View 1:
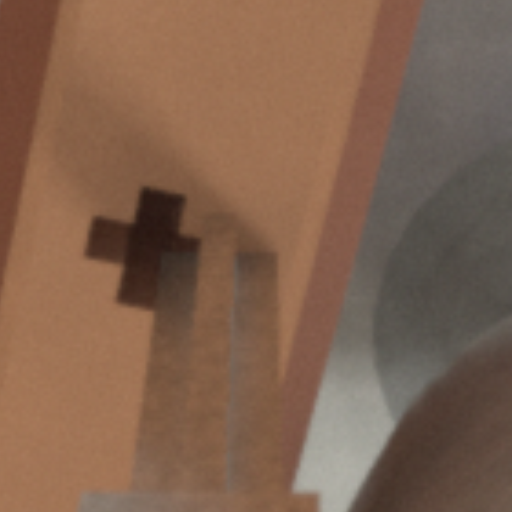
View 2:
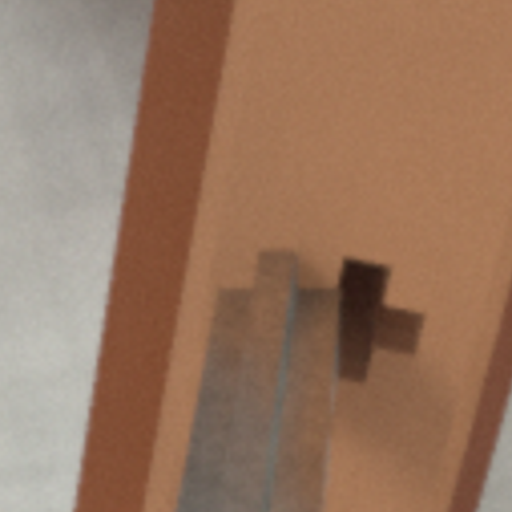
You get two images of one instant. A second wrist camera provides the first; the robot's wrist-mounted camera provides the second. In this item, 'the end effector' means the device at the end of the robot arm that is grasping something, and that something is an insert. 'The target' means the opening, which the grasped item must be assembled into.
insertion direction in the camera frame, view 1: [0.00, -0.32, 0.95]
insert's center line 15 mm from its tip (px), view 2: (263, 425)
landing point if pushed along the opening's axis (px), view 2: (280, 303)
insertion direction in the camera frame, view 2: [0.00, -0.57, 0.82]
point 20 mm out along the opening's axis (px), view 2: (341, 489)
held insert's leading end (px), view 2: (280, 305)
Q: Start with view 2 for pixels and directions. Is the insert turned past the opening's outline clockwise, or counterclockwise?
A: counterclockwise
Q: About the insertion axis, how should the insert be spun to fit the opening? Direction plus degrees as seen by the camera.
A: CW 13°
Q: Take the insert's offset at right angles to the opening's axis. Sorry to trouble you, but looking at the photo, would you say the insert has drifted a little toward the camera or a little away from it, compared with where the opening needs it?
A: toward
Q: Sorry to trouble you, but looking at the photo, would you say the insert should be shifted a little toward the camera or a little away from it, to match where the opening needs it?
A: away
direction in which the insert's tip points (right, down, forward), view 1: [0.00, -0.33, 0.94]
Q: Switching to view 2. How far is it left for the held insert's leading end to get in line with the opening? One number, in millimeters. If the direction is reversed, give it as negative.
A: -4.9
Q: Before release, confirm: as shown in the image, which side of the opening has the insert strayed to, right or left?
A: Left
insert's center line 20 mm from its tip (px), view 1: (213, 387)
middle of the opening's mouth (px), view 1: (150, 249)
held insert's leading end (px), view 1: (220, 268)
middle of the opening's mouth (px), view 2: (354, 321)
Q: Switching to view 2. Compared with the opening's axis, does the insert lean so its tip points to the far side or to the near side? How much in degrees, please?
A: 0°
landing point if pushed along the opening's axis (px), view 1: (220, 267)
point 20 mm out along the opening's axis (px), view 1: (132, 365)
